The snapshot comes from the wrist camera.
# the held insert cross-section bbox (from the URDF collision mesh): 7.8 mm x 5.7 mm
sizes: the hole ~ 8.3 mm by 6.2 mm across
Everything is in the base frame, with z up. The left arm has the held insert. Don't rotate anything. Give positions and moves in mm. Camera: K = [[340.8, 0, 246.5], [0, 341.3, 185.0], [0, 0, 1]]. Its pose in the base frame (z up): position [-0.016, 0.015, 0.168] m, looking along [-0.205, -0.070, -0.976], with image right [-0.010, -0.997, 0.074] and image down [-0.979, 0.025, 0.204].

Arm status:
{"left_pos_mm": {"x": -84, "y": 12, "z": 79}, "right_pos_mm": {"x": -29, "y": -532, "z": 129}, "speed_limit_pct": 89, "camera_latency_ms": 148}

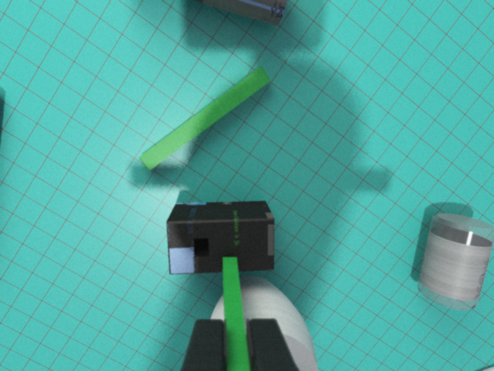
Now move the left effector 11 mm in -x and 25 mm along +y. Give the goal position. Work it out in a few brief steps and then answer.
Now at {"x": -84, "y": 12, "z": 79}
Move by {"x": -11, "y": 25, "z": 0}
x: -84 - 11 = -95
y: 12 + 25 = 37
z: 79 + 0 = 79
Answer: {"x": -95, "y": 37, "z": 79}
